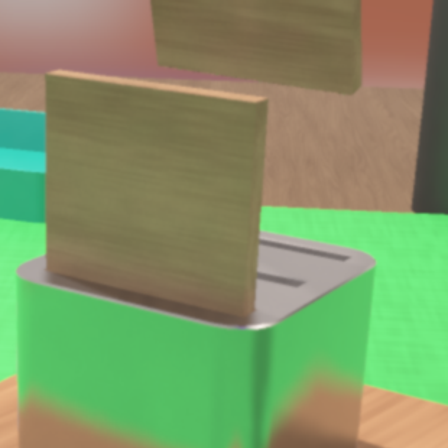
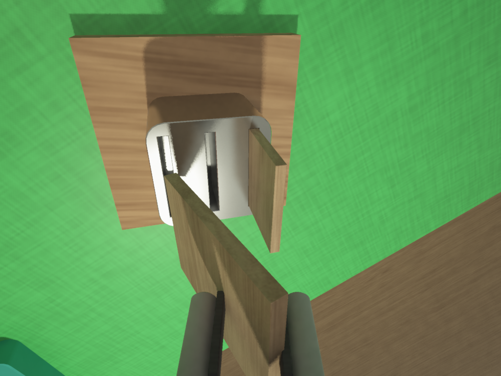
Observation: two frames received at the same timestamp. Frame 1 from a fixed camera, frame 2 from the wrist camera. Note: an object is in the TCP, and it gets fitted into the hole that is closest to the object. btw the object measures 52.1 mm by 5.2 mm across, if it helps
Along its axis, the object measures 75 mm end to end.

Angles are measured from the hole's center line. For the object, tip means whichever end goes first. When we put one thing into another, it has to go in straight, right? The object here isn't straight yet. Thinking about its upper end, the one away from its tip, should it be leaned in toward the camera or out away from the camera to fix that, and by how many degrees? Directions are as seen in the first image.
Out away from the camera, 16.7 degrees.
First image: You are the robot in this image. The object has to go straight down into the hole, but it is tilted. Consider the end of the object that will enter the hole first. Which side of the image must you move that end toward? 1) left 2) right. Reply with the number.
1
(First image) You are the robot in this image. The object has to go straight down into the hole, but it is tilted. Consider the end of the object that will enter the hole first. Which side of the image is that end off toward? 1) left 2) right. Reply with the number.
2
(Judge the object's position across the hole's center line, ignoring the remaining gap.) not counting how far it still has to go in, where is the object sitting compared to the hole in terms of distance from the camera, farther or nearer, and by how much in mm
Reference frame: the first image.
nearer, 2.2 mm
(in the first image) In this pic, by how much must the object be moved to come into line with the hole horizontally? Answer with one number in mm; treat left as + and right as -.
-1.7 mm
